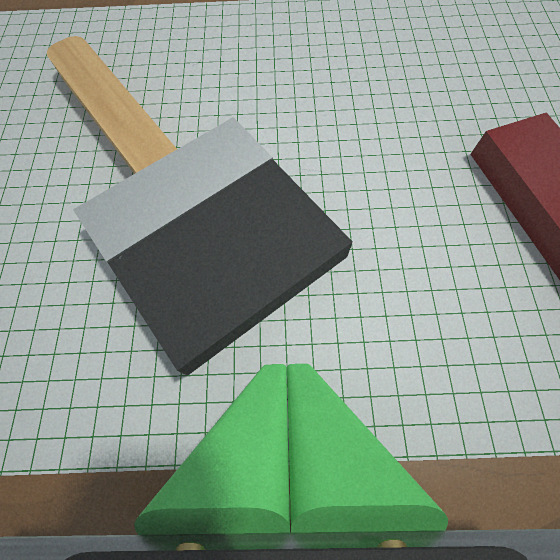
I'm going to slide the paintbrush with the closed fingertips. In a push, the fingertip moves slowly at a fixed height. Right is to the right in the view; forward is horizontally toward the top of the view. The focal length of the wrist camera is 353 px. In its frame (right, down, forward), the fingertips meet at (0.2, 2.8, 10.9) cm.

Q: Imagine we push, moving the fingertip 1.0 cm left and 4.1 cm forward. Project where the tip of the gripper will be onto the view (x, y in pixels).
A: (257, 250)

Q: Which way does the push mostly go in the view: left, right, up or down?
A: up

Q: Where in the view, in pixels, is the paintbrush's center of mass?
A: (177, 190)

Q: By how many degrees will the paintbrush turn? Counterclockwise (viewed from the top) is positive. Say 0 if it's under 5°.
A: 6

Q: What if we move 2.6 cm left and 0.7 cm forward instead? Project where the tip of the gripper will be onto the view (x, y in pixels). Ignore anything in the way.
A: (203, 348)

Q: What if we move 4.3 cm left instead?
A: (149, 370)
